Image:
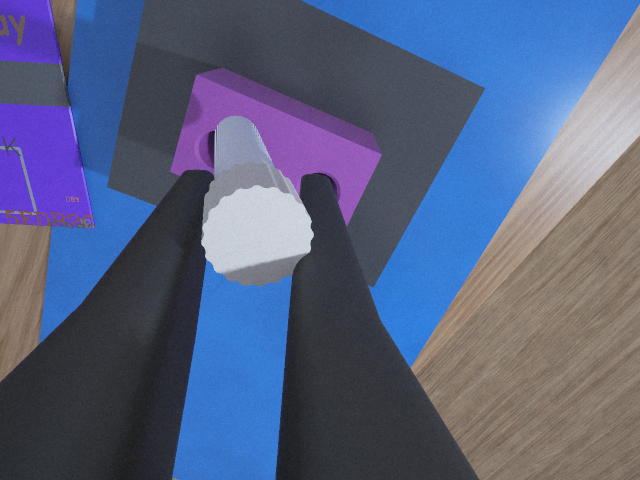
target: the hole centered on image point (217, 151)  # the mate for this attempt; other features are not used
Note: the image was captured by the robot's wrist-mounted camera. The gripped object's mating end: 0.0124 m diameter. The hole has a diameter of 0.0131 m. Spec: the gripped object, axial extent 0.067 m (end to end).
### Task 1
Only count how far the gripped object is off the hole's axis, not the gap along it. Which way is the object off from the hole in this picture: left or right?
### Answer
right
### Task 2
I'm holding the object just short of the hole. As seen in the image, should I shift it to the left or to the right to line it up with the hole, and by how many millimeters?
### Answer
To the left, 11 mm
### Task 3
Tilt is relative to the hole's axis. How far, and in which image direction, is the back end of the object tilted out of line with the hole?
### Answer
14° to the right
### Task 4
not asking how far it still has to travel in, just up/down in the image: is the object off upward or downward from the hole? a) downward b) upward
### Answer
b
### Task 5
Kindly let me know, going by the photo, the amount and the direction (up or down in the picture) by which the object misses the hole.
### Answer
Up, 8 mm
